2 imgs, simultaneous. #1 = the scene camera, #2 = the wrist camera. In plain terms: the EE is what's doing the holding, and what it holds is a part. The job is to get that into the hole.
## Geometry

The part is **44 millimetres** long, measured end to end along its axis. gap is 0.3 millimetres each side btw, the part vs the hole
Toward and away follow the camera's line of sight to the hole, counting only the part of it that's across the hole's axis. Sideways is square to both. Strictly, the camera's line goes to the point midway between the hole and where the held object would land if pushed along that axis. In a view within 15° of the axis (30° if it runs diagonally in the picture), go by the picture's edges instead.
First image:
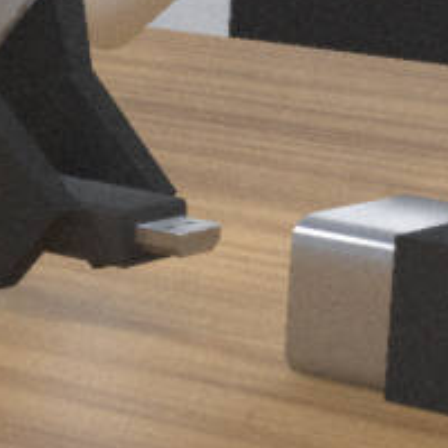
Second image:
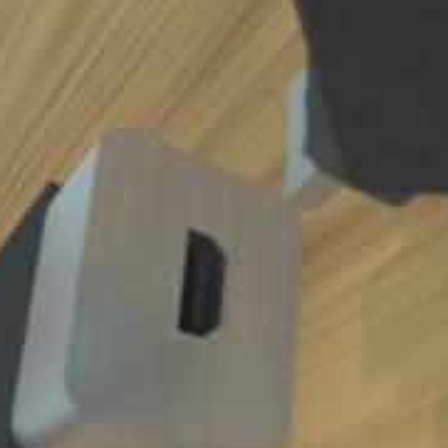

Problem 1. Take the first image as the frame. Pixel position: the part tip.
(199, 241)

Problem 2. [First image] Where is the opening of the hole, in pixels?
(349, 283)

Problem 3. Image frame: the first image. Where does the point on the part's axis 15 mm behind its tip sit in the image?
(128, 227)

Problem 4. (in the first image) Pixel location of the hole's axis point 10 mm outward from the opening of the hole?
(300, 273)

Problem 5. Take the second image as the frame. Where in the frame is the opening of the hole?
(203, 285)

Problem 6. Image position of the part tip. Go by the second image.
(306, 153)

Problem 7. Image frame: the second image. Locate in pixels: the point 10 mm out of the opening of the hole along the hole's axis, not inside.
(240, 255)

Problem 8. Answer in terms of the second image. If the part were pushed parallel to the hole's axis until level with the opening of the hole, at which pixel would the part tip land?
(183, 260)

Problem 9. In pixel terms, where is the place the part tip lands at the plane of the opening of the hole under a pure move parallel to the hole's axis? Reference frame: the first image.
(342, 269)

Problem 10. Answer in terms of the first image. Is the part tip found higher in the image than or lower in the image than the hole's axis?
Higher

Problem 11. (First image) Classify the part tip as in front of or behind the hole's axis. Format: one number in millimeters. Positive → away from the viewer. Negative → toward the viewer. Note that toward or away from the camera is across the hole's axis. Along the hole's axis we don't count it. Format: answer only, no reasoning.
-3.0

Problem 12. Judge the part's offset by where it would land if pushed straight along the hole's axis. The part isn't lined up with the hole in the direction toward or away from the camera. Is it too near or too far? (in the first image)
Too near

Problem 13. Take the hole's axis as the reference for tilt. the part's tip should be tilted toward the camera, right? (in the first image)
yes
